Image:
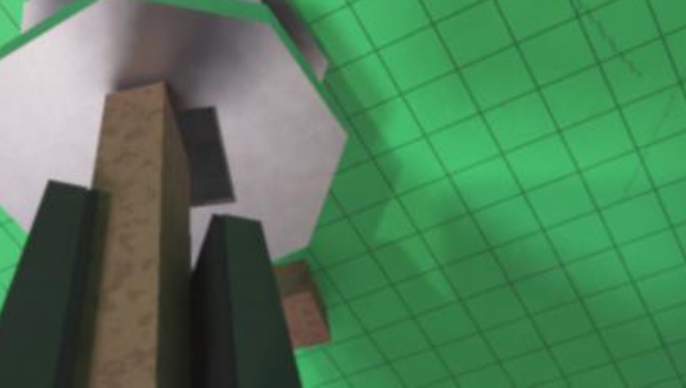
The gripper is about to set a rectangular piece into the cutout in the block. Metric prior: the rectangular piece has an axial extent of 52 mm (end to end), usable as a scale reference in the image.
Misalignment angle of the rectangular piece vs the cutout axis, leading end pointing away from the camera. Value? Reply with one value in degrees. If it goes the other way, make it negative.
1

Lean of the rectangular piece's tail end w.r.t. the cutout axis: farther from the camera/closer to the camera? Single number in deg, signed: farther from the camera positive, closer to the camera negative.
-1

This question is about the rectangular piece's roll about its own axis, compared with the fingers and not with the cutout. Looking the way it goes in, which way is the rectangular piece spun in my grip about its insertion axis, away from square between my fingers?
Counterclockwise

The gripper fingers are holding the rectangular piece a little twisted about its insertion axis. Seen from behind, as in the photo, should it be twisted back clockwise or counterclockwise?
Clockwise

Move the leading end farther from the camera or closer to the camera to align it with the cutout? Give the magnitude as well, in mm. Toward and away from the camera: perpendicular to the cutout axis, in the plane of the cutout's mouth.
6 mm farther

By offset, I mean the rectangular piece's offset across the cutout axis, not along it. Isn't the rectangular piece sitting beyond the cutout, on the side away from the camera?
No

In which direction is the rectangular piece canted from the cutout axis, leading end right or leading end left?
left

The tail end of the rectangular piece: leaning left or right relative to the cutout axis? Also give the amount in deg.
3° right

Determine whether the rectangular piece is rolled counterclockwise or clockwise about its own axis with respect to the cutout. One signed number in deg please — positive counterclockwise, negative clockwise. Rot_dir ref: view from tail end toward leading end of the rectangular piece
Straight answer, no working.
3

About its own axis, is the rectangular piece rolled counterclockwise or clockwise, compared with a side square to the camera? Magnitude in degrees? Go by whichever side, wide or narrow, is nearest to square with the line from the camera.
18° counterclockwise

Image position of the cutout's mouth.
[187, 160]

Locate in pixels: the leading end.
[148, 130]

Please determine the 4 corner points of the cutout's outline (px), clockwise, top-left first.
[140, 118], [212, 109], [232, 200], [164, 208]

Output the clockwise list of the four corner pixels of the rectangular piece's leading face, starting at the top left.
[105, 94], [163, 82], [189, 165], [133, 176]

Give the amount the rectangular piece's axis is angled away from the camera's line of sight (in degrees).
36

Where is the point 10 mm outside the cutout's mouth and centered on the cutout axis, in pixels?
[185, 203]

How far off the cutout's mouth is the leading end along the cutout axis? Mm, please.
1 mm

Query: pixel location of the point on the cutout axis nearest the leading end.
[187, 165]

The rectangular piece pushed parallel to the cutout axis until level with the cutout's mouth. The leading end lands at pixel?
[148, 126]

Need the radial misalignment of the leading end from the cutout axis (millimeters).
9

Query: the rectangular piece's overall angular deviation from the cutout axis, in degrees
3
